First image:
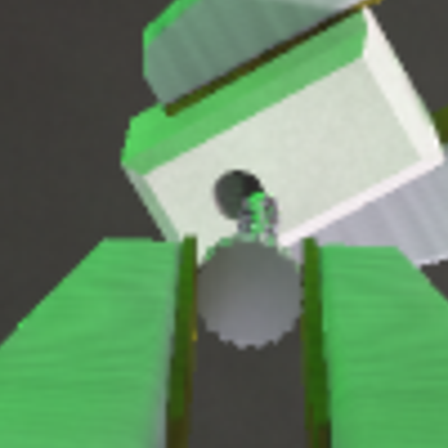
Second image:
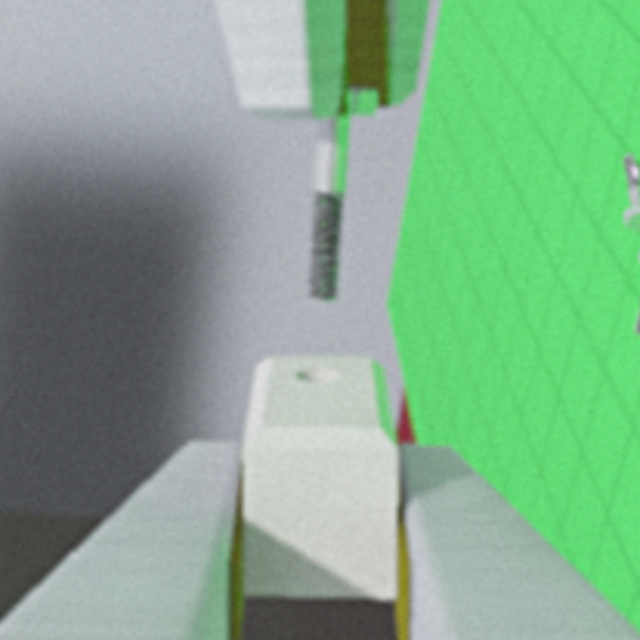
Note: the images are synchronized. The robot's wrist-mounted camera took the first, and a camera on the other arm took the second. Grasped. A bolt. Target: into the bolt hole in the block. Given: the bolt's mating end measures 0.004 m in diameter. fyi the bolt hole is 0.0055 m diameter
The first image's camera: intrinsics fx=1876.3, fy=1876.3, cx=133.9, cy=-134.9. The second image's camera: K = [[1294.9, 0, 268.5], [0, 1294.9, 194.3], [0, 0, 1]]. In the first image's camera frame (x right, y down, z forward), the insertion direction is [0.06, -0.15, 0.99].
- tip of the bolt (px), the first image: [260, 211]
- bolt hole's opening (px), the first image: [238, 195]
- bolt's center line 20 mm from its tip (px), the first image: [251, 275]
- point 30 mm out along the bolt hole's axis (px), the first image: [234, 304]
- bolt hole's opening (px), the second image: [317, 375]
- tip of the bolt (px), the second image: [321, 298]
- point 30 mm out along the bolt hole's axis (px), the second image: [318, 130]
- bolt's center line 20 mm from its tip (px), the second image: [333, 130]
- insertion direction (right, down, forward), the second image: [0.00, 0.99, 0.16]
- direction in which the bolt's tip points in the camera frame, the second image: [-0.06, 0.99, 0.15]
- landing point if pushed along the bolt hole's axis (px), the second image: [321, 382]
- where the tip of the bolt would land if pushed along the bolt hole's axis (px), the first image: [260, 178]
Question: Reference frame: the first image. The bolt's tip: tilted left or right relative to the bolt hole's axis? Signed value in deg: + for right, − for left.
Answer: 2.5
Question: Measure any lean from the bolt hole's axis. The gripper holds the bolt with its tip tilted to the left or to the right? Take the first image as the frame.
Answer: The tip is tilted to the right.
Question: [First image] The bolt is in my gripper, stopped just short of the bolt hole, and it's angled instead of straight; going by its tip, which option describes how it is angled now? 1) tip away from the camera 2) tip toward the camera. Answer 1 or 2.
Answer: 1
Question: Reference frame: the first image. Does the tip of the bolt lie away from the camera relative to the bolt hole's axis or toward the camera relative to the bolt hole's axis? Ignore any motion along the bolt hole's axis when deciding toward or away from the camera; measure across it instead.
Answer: toward
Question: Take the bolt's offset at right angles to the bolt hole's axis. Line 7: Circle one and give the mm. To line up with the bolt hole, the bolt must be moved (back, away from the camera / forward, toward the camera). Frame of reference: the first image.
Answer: Back, away from the camera, 1.9 mm
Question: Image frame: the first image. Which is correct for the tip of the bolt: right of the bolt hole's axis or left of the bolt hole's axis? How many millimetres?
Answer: right, 2.3 mm
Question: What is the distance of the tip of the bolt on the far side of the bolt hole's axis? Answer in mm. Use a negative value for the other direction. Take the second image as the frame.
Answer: -3.0
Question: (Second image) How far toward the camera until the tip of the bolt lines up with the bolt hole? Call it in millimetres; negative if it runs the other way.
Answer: -3.0
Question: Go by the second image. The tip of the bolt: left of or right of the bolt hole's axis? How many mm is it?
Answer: right, 0.4 mm
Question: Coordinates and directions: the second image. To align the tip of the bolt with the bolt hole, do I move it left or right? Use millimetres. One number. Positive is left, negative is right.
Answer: 0.4
